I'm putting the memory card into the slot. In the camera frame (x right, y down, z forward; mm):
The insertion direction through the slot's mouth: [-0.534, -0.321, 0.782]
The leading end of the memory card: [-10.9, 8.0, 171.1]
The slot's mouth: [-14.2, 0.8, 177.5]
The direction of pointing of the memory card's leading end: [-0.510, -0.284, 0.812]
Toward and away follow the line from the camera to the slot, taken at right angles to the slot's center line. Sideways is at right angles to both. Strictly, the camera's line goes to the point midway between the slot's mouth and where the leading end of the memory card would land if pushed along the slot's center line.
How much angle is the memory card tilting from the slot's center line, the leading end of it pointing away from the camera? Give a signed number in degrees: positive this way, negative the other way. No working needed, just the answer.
+2.9
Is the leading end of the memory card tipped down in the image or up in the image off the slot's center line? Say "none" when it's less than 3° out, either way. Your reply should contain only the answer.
none
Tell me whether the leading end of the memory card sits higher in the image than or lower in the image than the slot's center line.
Lower
